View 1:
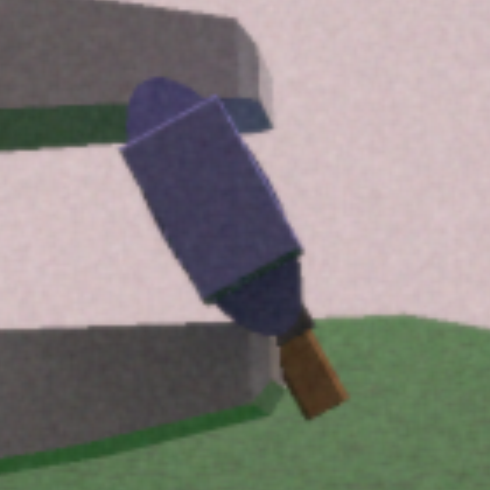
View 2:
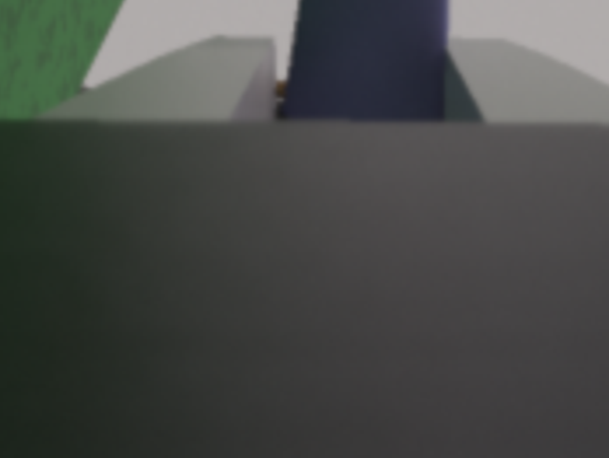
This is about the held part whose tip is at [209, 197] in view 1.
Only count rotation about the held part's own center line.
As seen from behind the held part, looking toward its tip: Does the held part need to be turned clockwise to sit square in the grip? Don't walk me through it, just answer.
no
